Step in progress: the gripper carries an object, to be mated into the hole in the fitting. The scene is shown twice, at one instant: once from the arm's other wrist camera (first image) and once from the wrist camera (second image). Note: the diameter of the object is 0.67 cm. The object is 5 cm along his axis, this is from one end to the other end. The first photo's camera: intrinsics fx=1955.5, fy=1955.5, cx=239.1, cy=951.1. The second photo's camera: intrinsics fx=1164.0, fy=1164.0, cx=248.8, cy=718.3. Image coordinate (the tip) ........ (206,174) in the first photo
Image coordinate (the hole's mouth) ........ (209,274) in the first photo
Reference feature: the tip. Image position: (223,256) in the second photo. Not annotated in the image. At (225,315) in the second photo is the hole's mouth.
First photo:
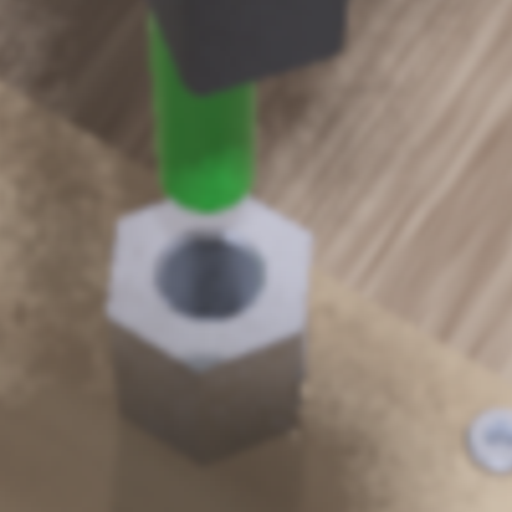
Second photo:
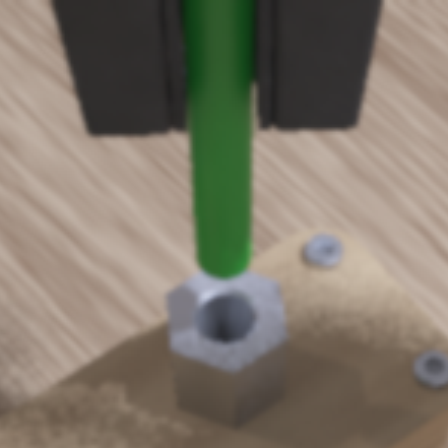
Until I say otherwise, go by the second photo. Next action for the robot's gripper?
It's lined up and straight, so slide it straight in.
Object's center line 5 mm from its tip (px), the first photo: (205,123)
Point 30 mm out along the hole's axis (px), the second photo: (218,127)
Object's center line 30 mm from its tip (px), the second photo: (218,34)
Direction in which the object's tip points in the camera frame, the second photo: [-0.01, 0.30, 0.95]
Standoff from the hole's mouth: 11.0 mm
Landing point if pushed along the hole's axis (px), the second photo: (225,315)
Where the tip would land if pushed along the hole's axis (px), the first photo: (209,274)
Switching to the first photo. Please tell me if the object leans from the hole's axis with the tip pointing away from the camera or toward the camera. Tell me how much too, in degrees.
Away, 1°
